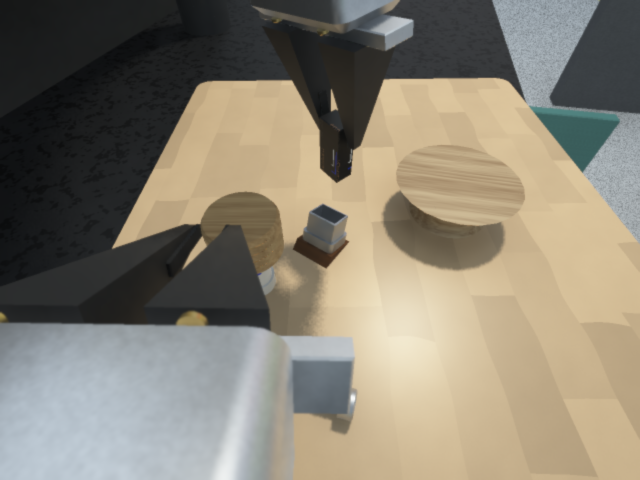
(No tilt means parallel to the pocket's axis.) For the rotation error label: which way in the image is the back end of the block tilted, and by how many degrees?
Left, 6°

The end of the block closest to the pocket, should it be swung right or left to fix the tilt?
It should be swung left.

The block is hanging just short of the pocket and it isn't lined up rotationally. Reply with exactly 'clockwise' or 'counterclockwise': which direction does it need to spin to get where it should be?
counterclockwise

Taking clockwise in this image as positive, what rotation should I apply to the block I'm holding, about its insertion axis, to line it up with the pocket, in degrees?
-16°

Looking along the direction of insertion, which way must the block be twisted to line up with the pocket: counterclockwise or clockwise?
counterclockwise

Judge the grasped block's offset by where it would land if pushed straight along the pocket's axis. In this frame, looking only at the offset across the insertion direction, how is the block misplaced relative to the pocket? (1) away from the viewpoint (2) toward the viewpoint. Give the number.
1

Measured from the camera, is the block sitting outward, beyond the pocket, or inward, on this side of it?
Outward

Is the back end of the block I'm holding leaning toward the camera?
Yes.
